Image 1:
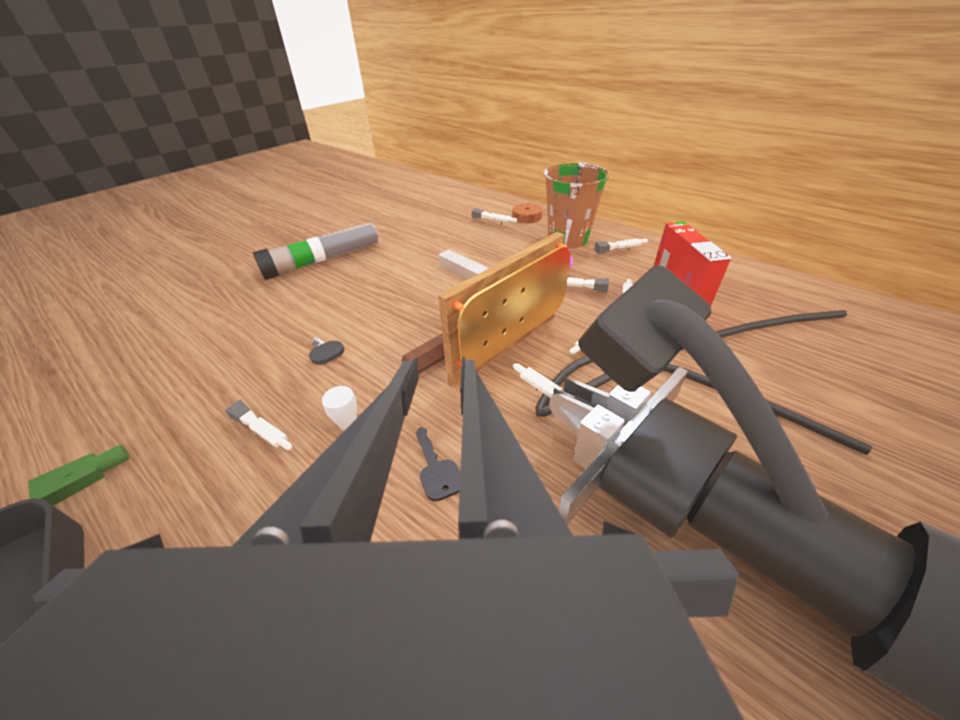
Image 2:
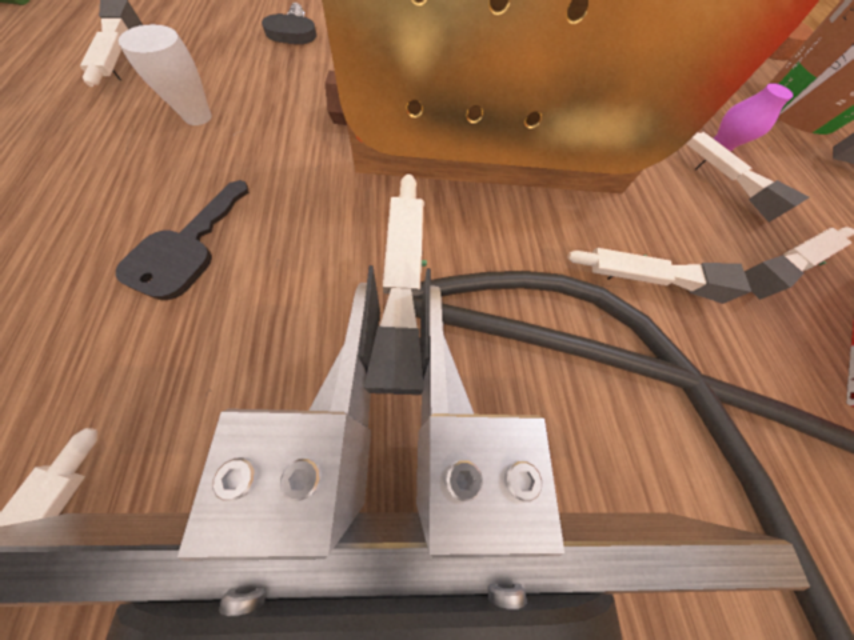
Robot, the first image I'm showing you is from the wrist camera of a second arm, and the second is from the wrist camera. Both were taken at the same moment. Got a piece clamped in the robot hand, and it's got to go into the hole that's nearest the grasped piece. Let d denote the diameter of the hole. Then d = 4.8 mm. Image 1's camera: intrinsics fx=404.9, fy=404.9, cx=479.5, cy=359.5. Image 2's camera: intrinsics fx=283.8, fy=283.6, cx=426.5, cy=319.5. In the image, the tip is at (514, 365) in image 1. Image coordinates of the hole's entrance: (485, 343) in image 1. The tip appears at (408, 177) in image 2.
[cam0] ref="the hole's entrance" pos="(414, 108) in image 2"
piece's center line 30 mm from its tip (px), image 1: (548, 388)
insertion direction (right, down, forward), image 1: [-0.71, -0.46, 0.54]
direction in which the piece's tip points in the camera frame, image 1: [-0.70, -0.49, 0.52]
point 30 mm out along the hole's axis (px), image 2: (410, 174)
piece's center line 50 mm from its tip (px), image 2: (398, 340)
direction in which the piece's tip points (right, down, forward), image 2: [0.03, -0.93, 0.36]
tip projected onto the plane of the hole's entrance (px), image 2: (412, 117)
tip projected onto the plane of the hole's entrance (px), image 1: (485, 347)

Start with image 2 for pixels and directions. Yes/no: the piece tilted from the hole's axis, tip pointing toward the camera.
yes

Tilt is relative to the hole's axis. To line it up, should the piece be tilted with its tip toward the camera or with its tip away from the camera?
Tilt it 2.2° with its tip away from the camera.

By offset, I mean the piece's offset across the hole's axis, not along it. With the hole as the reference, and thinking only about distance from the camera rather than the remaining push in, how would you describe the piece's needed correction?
Closer to the camera

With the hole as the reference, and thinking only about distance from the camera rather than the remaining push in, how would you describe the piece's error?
Further from the camera than the target

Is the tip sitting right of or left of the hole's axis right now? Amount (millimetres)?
0 mm

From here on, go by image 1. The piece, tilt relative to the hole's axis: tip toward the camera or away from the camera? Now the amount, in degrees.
toward, 1.5°

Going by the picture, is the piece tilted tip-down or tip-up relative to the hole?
tip-up

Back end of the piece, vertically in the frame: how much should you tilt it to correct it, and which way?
1.7°, up
